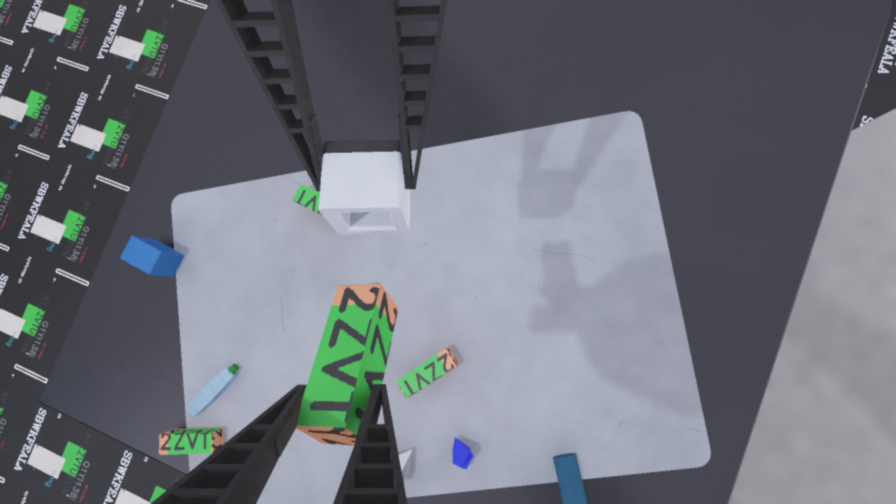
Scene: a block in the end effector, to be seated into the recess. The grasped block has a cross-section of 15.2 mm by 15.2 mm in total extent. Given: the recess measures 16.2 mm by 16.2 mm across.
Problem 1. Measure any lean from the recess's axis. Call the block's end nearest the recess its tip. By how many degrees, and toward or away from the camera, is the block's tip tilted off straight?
19 degrees, away from the camera.
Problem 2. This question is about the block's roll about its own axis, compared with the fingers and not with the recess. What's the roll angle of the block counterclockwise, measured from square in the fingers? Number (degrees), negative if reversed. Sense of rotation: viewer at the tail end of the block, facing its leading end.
16
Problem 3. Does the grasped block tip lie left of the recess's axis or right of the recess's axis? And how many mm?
right, 2 mm
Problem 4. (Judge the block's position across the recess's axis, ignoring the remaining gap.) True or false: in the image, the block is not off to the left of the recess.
True
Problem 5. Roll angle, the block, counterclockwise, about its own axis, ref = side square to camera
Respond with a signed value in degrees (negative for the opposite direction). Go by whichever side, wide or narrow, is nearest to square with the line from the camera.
31
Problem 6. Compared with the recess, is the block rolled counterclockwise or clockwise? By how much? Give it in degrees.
counterclockwise, 15°
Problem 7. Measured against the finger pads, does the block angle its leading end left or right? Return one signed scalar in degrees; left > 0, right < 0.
-7
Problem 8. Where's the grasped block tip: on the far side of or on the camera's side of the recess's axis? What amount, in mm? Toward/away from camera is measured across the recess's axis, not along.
0 mm
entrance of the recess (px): [367, 221]
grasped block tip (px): [369, 295]
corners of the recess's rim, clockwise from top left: [337, 214], [386, 213], [394, 229], [349, 229]
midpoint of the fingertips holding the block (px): [342, 392]
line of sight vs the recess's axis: 71°
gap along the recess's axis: 26 mm
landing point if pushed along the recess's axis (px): [372, 221]
